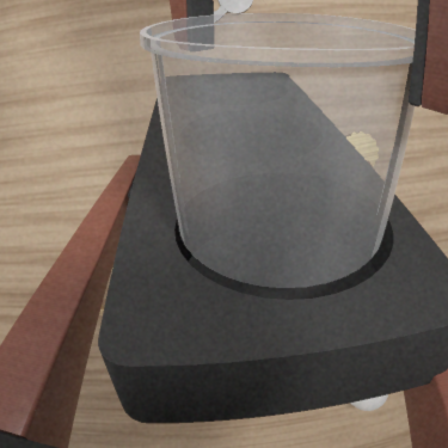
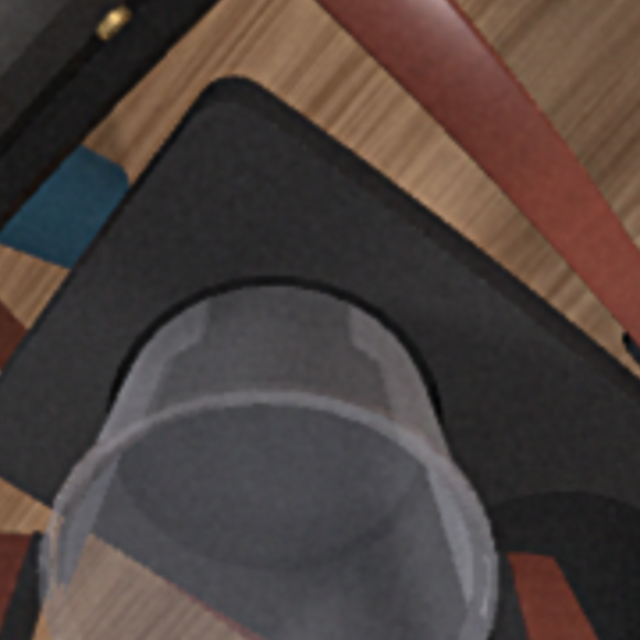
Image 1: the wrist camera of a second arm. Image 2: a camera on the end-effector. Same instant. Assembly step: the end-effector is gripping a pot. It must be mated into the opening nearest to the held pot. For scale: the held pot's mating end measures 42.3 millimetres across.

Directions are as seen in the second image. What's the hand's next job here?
It's lined up and straight, so slide it straight in.
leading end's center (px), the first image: [281, 218]
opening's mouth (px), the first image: [284, 222]
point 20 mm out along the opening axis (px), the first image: [289, 134]
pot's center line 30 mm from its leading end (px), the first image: [286, 76]
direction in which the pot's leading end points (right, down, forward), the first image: [0.01, 0.91, 0.41]
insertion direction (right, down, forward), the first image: [0.01, 0.91, 0.41]
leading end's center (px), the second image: [274, 431]
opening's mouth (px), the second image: [274, 433]
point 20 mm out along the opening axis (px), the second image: [271, 508]
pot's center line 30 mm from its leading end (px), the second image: [269, 552]
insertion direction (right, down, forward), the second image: [0.04, -0.57, 0.82]
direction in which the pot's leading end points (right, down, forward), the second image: [0.04, -0.56, 0.83]
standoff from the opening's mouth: 1.5 mm
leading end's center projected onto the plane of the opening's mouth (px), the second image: [274, 426]
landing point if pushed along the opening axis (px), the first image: [281, 224]
